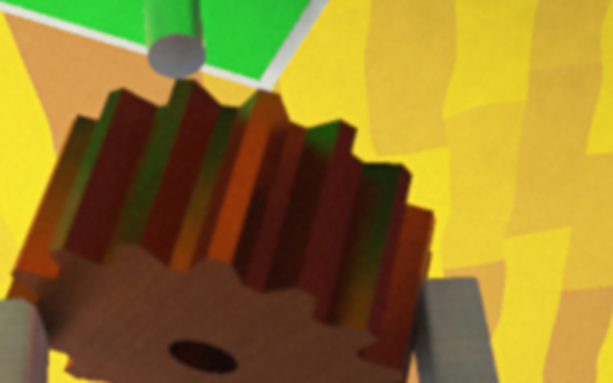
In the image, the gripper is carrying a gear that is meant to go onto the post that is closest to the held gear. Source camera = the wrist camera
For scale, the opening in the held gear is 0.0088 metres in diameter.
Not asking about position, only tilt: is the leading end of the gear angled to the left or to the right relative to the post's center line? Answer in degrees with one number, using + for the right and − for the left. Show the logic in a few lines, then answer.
Leading end at x=247, y=207
20 mm back along its center line: x=207, y=343
If it were straight, that would be at x=264, y=335
The difference has a component of 57.2 px to the left
At about 8.38 px/mm, that's 57.2 / 8.38 = 6.8 mm
Its back end leans asin(6.8 / 20) = 20° that way, so its leading end points to the right
Answer: 20
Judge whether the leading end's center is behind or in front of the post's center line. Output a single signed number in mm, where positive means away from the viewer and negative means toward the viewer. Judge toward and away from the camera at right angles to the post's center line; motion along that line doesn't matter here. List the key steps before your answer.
Leading end at x=247, y=207, post at x=176, y=56
Gap along the axis ≈ 28.8 mm
Pushed straight on, it lands at x=227, y=55
Its miss has a component of 4.0 px away from the viewer
Scale that way ≈ 5.34 px/mm
Offset = 4.0 / 5.34 = 0.7 mm
Answer: 0.7
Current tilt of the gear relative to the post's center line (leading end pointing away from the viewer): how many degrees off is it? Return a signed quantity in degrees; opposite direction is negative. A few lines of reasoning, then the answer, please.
If it were straight, the gear would be seen about 50° from end-on
It's seen about 58° from end-on
Its back end leans 58 - 50 = 8° away from the viewer, so its leading end points toward the viewer
Answer: -8
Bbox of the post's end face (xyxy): [147, 33, 206, 78]
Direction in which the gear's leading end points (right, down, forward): [0.22, -0.86, 0.45]
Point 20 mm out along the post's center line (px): x=186, y=159
